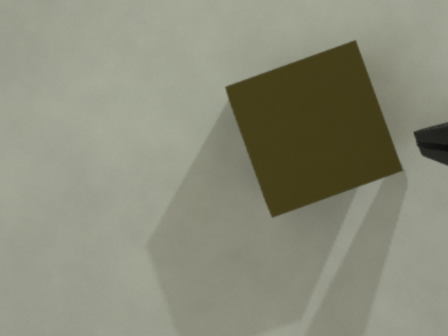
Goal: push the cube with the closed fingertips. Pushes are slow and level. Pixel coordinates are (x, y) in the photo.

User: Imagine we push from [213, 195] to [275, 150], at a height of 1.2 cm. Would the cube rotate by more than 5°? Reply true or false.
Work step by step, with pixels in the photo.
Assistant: In the photo, it goes mostly right.
The center of mass is at [305, 130]. Projected to the push's height, it's at [301, 131].
The push's line passes through the center of mass.
Pushing right, through the center of mass, slides it with almost no turn.
Answer: false
